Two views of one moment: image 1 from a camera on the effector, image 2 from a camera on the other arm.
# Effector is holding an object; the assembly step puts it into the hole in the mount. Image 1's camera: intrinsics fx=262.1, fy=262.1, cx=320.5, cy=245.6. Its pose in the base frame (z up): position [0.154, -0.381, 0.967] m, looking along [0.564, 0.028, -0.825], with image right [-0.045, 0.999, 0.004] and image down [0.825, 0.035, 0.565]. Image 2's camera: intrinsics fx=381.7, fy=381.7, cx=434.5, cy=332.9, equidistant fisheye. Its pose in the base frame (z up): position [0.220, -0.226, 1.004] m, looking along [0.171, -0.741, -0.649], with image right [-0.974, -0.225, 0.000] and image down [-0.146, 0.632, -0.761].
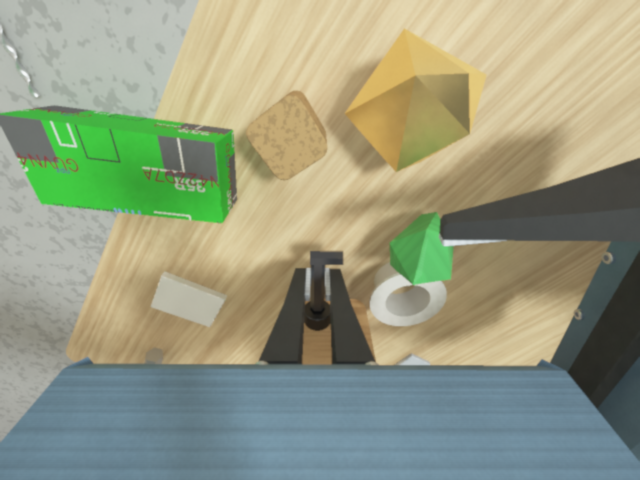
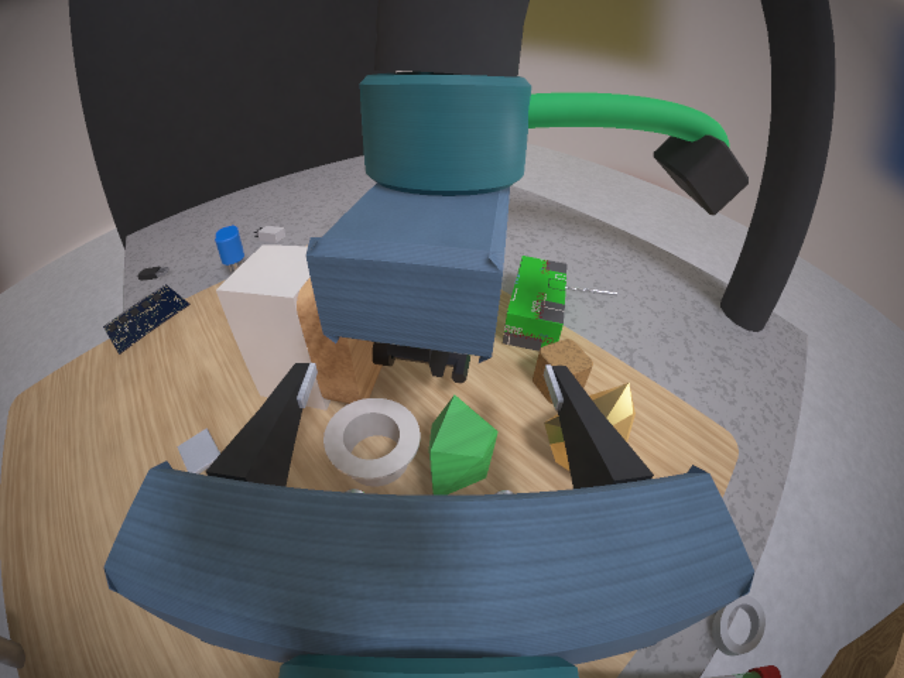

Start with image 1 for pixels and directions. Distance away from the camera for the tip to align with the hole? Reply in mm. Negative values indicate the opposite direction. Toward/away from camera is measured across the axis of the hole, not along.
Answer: 0
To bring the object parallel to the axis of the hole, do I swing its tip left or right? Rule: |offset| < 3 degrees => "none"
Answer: none
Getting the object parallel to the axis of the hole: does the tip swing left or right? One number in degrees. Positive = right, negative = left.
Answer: 0
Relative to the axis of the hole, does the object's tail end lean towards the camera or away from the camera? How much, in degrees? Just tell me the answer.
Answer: 0 degrees
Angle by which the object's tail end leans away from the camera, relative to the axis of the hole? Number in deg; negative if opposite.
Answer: 0
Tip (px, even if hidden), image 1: (317, 307)
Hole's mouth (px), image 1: (317, 308)
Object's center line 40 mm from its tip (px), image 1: (318, 255)
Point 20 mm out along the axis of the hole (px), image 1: (317, 285)
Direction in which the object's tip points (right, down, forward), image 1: [-0.01, 0.83, 0.56]
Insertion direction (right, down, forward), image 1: [-0.01, 0.83, 0.56]
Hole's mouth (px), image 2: (393, 351)
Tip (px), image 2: (396, 352)
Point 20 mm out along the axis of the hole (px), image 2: (427, 356)
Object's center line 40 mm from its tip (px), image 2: (464, 361)
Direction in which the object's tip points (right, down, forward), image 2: [-0.98, -0.13, 0.15]
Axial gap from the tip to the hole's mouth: 2 mm
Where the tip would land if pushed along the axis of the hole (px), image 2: (393, 351)
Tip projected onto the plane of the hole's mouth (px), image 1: (317, 308)
